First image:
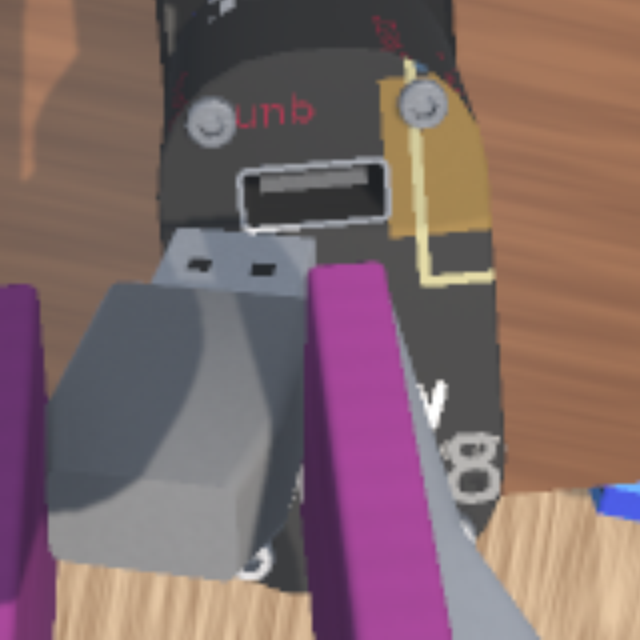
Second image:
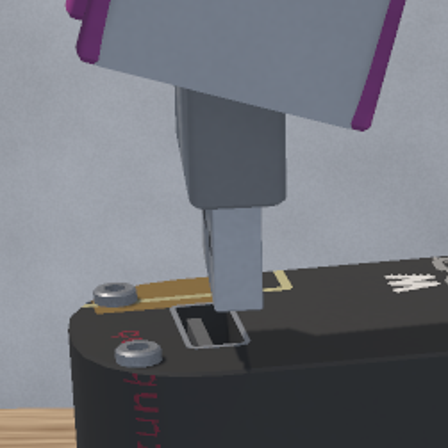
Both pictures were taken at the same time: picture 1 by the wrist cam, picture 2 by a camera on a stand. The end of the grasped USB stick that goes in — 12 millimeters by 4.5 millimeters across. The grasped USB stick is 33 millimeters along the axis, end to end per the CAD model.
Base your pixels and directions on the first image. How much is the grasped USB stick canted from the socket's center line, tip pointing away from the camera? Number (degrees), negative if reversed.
-0.7

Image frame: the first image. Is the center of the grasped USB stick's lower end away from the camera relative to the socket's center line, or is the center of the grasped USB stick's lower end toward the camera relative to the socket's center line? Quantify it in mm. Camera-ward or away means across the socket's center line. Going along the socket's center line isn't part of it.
Away, 2 mm

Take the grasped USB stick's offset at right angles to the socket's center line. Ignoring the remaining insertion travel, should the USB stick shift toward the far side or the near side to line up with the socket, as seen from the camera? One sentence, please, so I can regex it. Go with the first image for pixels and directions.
It should shift toward the near side.
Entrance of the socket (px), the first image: (314,194)
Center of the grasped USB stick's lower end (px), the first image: (246,255)
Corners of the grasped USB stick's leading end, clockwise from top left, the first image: (176,225), (315,236), (316,285), (178,274)
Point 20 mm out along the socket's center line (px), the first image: (327,321)
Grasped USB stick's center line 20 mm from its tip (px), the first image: (188,402)
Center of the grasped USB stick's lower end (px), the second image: (232,280)
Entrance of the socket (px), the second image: (209,324)
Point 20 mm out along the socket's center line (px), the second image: (196,126)
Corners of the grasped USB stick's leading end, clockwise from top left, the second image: (202,250), (249,248), (263,311), (214,313)
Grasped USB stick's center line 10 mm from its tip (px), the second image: (230,187)
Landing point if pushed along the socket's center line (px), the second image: (236,343)
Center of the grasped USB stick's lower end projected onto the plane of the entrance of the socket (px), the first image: (245,218)

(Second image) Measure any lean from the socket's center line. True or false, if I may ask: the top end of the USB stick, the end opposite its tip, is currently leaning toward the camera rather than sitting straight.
True

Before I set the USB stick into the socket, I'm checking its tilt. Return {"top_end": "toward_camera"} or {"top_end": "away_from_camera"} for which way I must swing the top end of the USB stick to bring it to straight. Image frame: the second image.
{"top_end": "away_from_camera"}
